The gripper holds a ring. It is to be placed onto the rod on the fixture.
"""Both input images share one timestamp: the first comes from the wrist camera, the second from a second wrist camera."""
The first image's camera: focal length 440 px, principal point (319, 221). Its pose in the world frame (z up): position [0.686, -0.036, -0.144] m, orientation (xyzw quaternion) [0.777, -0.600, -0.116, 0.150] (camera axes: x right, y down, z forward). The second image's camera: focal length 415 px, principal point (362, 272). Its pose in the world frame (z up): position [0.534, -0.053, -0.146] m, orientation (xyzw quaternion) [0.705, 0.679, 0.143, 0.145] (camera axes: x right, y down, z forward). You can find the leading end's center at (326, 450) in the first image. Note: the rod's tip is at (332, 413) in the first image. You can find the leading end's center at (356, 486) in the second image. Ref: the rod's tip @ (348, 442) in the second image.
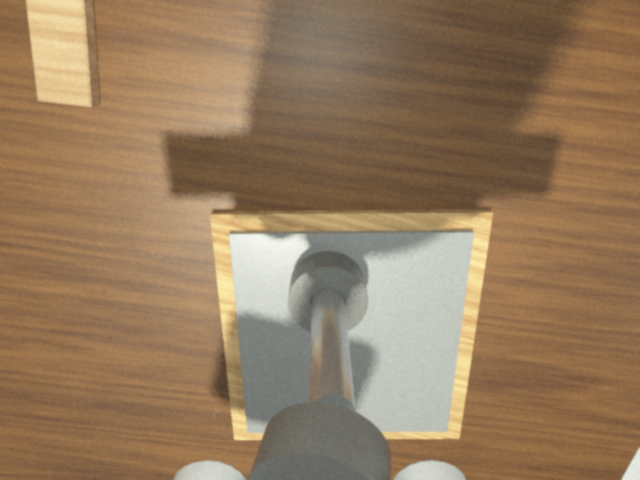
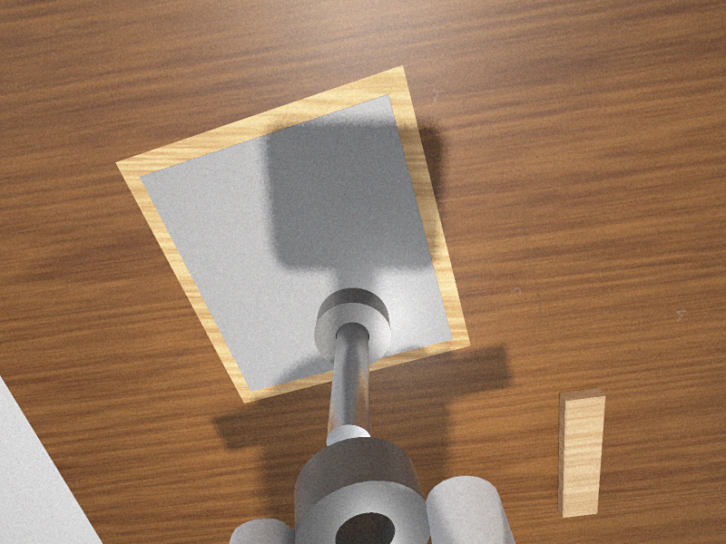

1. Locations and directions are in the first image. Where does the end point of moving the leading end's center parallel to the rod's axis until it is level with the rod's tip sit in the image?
(325, 408)

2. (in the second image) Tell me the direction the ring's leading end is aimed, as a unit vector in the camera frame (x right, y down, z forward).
[-0.16, -0.32, 0.93]

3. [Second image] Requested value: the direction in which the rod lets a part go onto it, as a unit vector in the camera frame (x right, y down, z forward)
[0.00, -0.40, 0.92]

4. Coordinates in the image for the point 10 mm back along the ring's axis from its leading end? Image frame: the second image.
(364, 527)

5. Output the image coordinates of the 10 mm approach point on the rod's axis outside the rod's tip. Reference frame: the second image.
(347, 477)

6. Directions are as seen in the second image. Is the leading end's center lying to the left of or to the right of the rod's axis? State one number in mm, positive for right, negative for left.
1.9

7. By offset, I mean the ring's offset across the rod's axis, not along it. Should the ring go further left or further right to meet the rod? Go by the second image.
left

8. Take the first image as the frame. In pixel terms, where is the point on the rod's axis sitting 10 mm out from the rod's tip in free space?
(333, 450)

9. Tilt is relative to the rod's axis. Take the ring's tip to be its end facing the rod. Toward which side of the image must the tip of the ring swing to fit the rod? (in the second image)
Right

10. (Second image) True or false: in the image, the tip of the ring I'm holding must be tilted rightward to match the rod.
True

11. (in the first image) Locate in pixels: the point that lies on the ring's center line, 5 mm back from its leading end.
(322, 472)

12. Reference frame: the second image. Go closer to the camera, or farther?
Closer.

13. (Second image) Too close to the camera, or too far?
Too far.

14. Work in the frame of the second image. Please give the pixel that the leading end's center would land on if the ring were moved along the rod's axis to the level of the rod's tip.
(356, 445)

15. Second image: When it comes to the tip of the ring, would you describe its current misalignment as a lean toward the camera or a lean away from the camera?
Away

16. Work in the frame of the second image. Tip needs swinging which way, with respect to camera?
Toward the camera.
